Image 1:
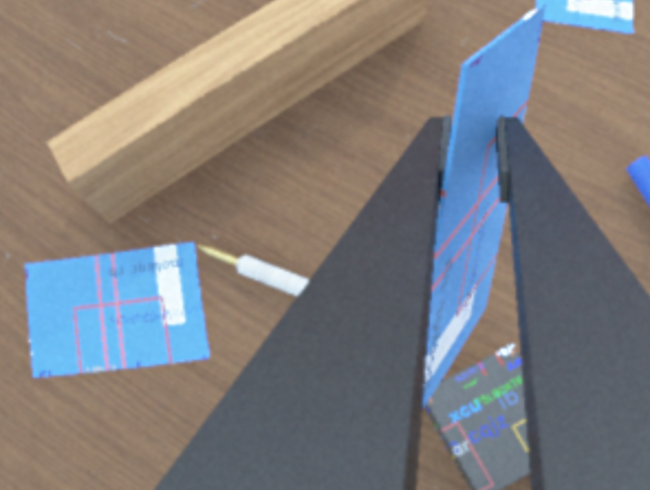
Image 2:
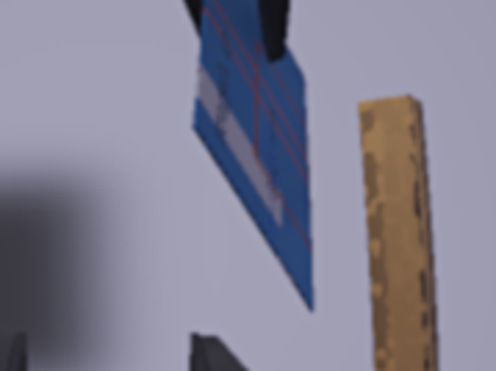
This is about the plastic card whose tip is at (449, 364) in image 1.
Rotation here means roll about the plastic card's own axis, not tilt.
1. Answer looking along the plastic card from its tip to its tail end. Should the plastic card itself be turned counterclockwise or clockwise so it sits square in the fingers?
Clockwise

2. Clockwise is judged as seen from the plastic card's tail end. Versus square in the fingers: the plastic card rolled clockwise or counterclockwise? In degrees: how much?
Clockwise, 19 deg
